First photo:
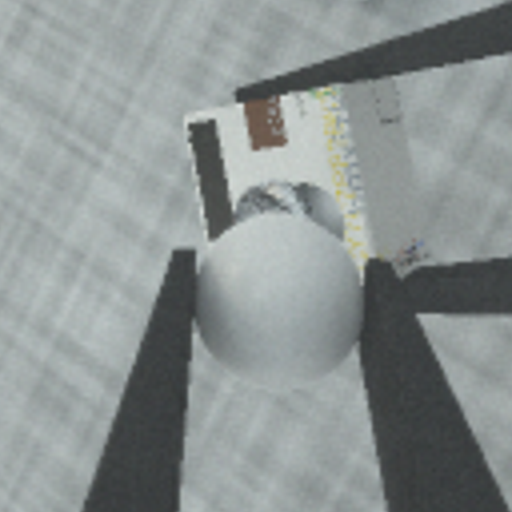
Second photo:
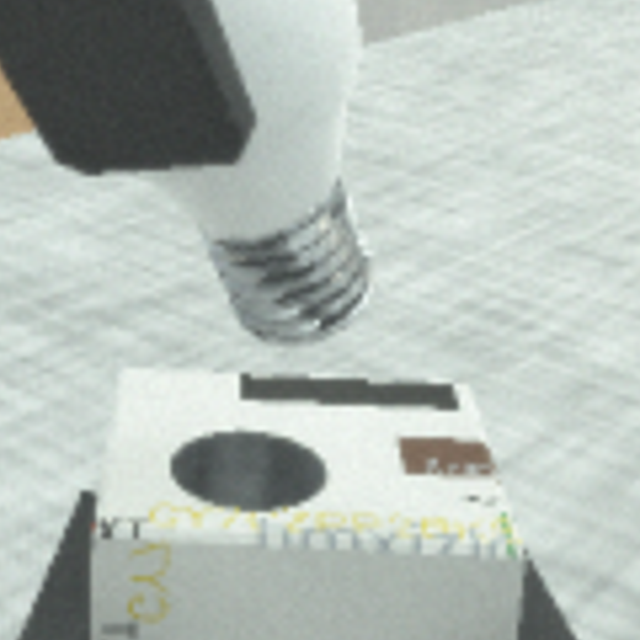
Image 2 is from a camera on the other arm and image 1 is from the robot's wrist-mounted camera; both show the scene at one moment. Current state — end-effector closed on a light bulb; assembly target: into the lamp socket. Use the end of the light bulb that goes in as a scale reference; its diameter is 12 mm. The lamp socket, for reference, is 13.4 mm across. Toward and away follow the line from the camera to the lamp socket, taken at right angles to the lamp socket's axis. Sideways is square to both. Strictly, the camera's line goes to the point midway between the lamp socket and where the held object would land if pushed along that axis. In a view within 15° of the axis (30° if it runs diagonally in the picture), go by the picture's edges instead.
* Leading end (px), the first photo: (273,213)
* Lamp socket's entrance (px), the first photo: (305,224)
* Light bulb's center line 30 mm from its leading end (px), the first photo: (279,318)
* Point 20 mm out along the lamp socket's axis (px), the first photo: (259,245)
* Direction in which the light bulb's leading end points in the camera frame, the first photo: [0.03, -0.24, 0.97]
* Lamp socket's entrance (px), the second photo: (248,469)
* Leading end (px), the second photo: (307,296)
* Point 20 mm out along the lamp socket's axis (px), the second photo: (259,248)
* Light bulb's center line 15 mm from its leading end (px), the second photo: (250,154)
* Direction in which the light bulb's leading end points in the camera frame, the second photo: [0.34, 0.78, 0.53]
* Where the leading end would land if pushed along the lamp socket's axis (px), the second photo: (296,481)
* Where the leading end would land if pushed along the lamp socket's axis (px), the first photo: (310,198)

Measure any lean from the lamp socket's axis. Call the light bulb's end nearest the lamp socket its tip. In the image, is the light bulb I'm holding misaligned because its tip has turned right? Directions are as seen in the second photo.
Yes

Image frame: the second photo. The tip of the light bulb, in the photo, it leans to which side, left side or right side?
right

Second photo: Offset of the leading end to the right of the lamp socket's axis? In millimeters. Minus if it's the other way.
4.0

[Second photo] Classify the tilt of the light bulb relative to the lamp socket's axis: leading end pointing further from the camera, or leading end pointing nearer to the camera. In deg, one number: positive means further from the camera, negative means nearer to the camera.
20

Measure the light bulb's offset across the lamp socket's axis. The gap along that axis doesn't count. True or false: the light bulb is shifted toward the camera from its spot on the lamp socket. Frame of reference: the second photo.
True

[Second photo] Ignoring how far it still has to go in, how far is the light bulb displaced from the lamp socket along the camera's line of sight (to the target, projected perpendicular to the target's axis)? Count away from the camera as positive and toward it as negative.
-1.4 mm
